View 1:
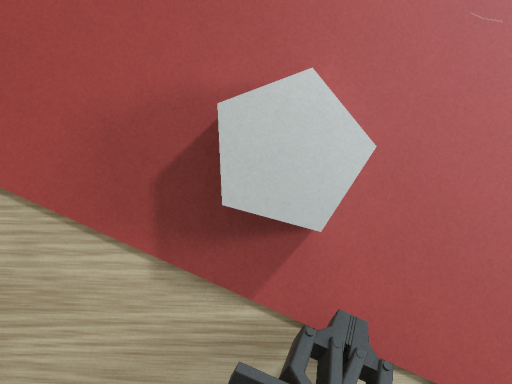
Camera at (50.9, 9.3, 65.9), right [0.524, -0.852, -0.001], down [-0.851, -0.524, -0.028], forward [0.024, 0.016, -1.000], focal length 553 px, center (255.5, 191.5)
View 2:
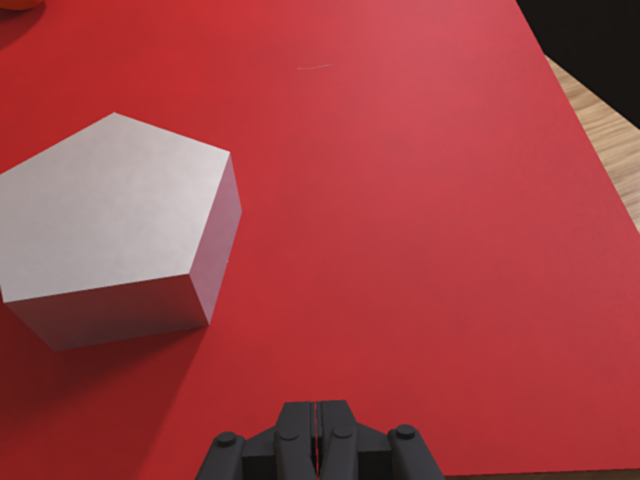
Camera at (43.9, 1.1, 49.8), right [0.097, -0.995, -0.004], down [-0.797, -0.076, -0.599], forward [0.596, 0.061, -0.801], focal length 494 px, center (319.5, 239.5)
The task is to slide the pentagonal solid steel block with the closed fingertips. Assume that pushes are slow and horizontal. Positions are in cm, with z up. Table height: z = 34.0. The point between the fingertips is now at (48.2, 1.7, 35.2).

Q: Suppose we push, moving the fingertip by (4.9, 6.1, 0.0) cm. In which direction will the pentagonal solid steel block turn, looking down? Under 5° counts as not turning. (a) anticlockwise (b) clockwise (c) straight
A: c
